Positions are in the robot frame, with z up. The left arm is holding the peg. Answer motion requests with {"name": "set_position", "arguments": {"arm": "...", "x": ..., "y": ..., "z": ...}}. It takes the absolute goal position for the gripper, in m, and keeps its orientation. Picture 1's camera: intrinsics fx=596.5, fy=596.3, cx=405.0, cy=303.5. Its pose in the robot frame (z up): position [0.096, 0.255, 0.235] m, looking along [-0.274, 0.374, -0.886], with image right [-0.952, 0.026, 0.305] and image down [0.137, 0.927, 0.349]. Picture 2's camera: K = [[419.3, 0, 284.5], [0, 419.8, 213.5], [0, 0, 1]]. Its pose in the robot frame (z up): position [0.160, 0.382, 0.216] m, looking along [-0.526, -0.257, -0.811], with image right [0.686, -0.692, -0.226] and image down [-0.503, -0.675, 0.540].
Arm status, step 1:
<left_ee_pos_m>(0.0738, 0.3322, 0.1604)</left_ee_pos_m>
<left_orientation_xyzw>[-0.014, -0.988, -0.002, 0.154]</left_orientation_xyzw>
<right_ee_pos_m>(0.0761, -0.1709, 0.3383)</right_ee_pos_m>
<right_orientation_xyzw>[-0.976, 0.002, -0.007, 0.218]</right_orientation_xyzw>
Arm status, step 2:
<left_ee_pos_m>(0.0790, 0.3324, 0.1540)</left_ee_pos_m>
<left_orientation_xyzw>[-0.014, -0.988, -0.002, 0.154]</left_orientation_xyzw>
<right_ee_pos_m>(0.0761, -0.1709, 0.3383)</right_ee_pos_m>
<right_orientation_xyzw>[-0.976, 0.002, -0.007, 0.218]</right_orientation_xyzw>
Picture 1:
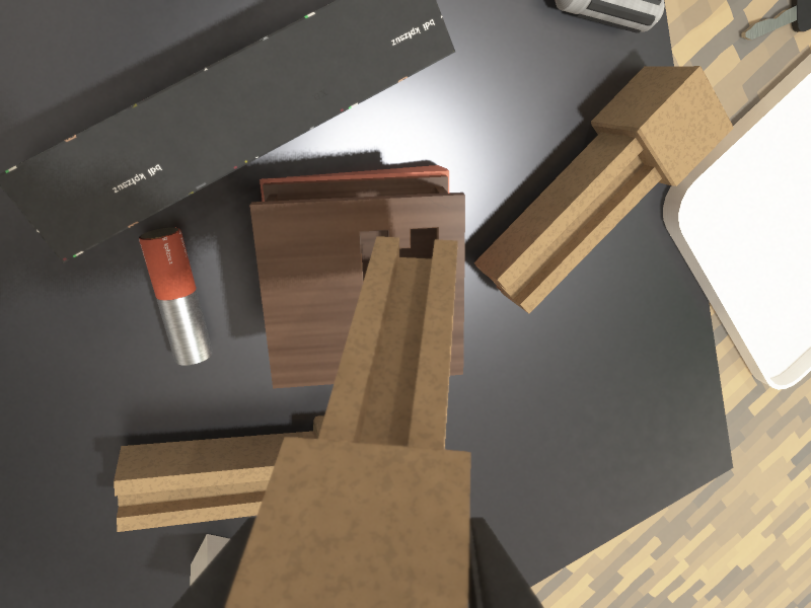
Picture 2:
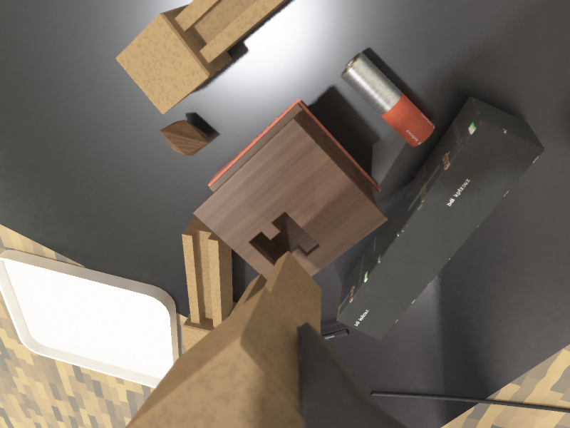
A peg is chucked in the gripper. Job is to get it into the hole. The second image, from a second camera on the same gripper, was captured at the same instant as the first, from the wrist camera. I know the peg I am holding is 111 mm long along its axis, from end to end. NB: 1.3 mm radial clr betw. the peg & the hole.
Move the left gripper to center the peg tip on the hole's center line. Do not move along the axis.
{"name": "set_position", "arguments": {"arm": "left", "x": 0.0814, "y": 0.3390, "z": 0.1535}}
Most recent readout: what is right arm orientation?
[-0.976, 0.002, -0.007, 0.218]
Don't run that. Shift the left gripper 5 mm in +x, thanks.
{"name": "set_position", "arguments": {"arm": "left", "x": 0.0840, "y": 0.3324, "z": 0.1540}}
